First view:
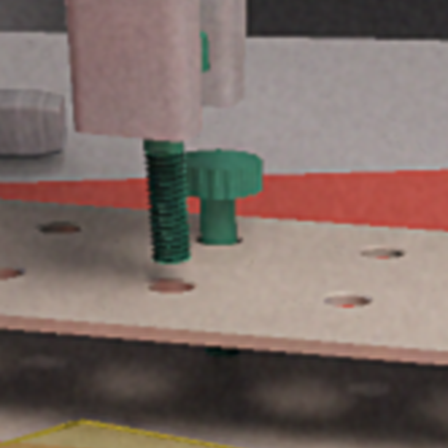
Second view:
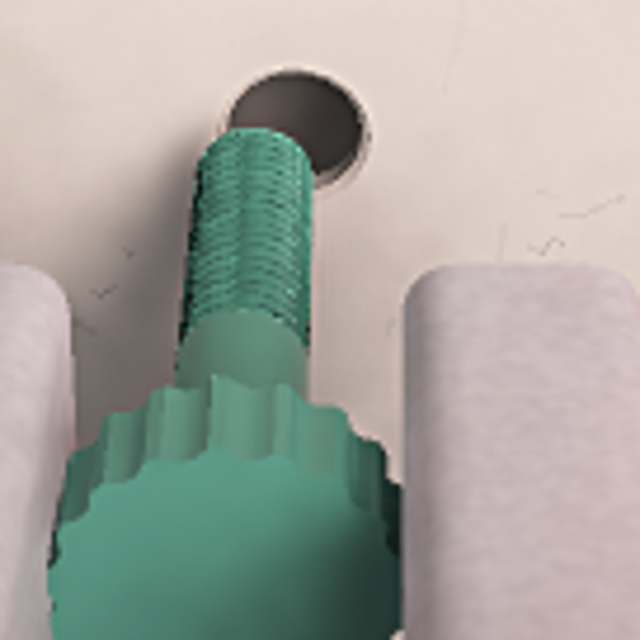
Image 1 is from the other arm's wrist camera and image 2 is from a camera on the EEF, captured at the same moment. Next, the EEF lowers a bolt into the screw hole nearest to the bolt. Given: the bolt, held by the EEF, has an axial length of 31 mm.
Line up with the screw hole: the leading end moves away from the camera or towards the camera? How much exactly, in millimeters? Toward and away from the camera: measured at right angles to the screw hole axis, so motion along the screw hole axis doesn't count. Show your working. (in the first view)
The first view: leading end at (171, 259), screw hole at (171, 285)
The second view: leading end at (254, 176), screw hole at (293, 137)
Let g be the gap along the axis, d the offset away from the first view's camera, and s the offset to the right in the first view
s ≈ 0.3 mm
In the first view it looks 3.7 mm out along the axis: 0.96 g + 0.28 d = 3.7
In the second view it looks -1.8 mm across the axis (right is positive): -0.94 d - 0.35 s = -1.8
Solving: g = 3.3 mm, d = 1.8 mm
So: towards, 1.8 mm
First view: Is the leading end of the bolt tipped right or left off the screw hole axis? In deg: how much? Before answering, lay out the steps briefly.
Leading end at (171, 259)
10 mm back along its center line: (166, 190)
If it were straight, that would be at (168, 190)
The difference has a component of 1.8 px left
At about 7.01 px/mm, that's 1.8 / 7.01 = 0.3 mm
Its back end leans asin(0.3 / 10) = 2° that way, so its leading end points right
So: right, 2 degrees
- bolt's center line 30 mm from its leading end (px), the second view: (228, 579)
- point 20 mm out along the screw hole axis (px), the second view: (281, 363)
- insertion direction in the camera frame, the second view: [0.00, -0.43, 0.90]
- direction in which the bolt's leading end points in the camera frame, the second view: [-0.01, -0.45, 0.89]
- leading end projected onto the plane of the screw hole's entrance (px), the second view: (257, 143)
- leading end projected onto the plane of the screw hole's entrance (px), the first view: (172, 281)
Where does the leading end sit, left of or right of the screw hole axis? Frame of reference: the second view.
left
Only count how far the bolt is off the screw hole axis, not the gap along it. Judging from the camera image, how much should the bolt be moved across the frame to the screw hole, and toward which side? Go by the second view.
1.8 mm toward the right
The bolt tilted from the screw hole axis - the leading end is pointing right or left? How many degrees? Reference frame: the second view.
0 degrees
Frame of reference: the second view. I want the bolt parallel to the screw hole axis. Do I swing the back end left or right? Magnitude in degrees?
0 degrees
